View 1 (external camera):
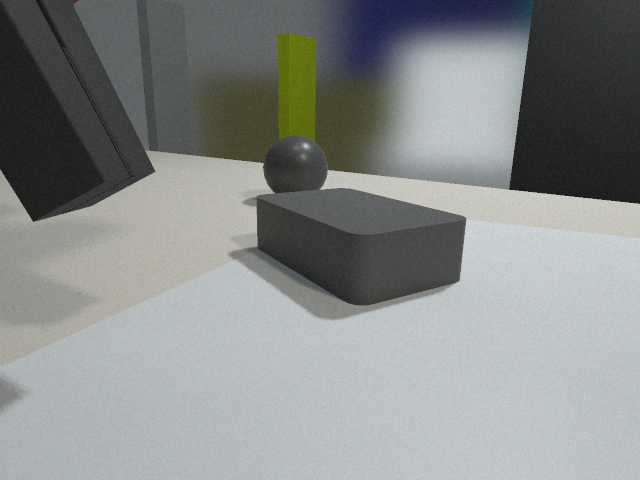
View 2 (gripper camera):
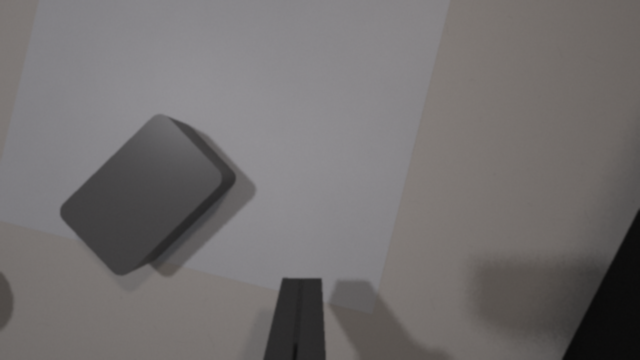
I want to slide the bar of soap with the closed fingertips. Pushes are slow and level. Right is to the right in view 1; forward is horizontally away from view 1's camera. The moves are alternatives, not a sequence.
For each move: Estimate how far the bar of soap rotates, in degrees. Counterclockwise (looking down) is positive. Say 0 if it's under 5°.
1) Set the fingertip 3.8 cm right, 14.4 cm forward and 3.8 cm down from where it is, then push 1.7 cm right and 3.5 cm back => 0
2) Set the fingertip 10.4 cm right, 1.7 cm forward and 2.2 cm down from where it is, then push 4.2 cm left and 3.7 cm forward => -28
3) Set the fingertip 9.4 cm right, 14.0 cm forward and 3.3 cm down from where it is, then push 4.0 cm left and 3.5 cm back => 39
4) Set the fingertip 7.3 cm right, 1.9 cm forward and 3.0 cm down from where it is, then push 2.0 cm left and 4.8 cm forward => -24
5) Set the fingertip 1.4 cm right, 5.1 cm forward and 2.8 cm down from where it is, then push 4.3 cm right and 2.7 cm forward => 0
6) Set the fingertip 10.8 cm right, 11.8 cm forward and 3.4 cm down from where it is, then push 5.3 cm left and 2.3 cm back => 49
